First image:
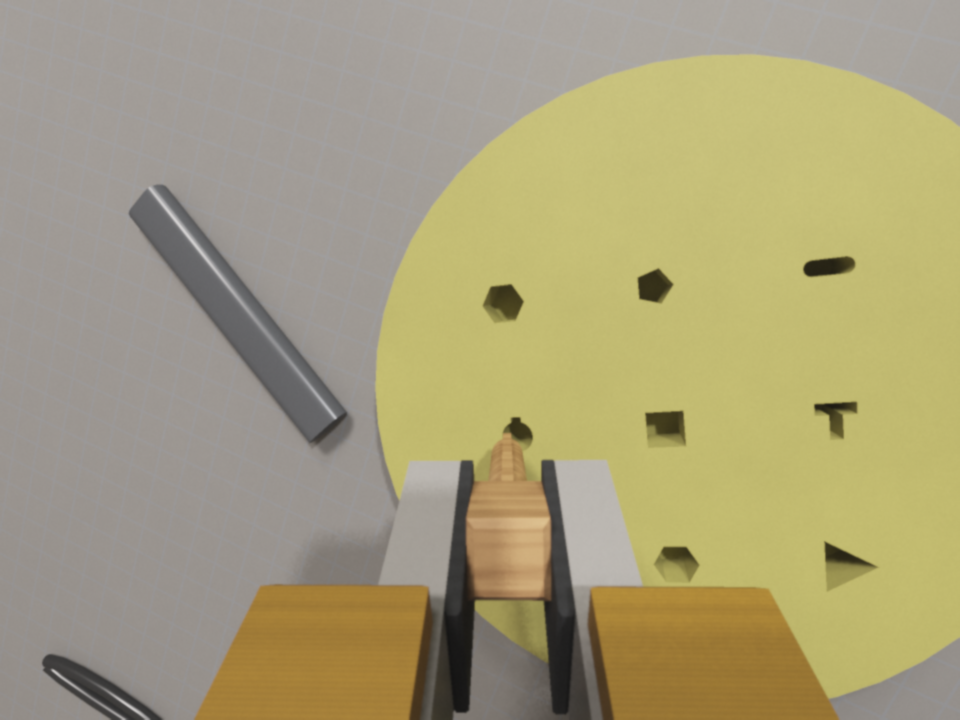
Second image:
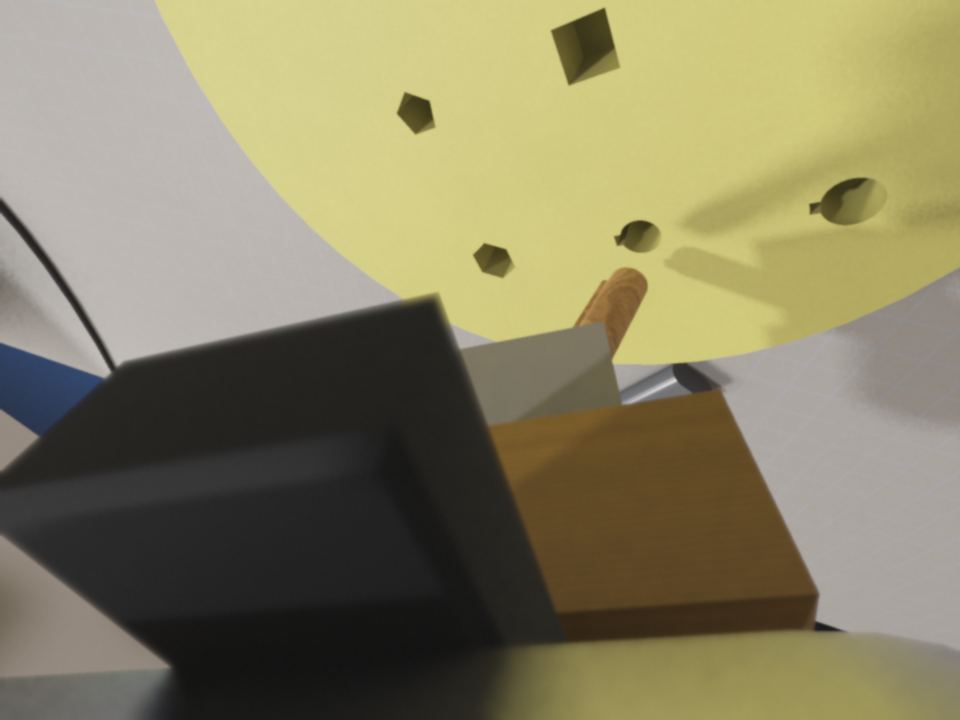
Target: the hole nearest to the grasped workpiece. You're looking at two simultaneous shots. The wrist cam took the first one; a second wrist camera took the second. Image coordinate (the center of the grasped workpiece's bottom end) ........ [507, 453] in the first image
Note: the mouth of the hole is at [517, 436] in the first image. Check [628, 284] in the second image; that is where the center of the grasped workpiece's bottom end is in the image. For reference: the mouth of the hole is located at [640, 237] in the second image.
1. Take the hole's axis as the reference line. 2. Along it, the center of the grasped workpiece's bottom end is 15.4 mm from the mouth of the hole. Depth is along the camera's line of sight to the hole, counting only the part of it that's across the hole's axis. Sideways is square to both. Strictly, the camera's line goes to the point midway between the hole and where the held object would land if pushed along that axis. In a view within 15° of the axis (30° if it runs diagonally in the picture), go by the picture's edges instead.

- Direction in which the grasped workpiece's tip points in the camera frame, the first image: [0.04, -0.03, 1.00]
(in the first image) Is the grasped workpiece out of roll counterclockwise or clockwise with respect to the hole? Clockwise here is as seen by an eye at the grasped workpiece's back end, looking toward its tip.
Clockwise
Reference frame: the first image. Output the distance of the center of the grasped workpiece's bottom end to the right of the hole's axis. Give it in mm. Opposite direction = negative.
0
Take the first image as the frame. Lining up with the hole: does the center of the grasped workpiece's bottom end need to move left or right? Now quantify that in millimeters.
0 mm
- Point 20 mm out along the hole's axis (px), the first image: [503, 460]
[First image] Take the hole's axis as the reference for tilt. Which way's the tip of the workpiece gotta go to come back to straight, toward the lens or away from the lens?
Toward
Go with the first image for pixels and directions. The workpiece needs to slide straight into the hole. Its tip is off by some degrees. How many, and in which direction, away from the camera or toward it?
10 degrees, away from the camera.
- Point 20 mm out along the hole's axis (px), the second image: [624, 300]
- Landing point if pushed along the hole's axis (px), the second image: [640, 237]
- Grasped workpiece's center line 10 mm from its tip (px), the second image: [612, 312]
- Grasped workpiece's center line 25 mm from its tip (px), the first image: [507, 482]
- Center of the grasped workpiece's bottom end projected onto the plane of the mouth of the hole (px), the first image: [517, 436]
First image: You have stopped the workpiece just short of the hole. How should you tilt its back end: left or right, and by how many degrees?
Left, 7°
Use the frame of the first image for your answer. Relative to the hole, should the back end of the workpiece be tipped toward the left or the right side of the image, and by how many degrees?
Toward the left side, 7 degrees
